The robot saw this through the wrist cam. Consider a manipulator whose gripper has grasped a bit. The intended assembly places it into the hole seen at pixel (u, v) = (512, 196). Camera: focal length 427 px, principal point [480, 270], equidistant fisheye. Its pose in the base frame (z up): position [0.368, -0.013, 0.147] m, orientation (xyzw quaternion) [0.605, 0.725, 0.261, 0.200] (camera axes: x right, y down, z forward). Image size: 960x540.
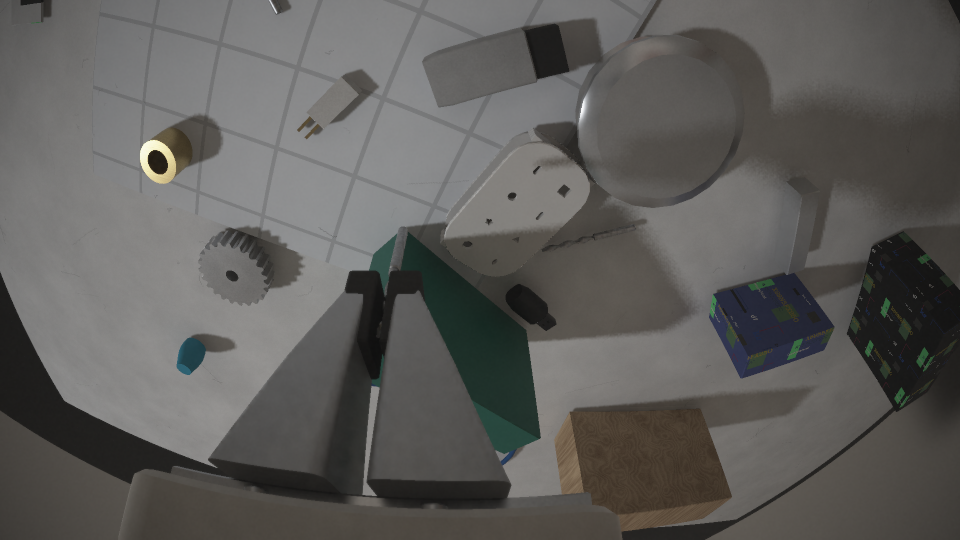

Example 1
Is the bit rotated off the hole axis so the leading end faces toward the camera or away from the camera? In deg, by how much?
0°
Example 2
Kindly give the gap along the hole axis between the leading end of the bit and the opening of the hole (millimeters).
39.7
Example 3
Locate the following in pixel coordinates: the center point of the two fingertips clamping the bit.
[389, 292]
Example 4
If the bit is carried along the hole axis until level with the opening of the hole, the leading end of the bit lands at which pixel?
[414, 181]
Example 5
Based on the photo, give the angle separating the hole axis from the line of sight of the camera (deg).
29
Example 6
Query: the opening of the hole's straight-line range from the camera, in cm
19.3 cm
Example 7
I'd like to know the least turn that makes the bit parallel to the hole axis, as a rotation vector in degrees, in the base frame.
[0, 0, 0]
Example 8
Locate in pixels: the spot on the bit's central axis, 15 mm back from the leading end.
[398, 254]
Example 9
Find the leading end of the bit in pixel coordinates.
[403, 230]
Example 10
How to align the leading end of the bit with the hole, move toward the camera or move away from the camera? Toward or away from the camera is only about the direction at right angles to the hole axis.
away
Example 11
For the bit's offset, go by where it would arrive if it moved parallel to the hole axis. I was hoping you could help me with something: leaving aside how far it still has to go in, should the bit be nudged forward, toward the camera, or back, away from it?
back
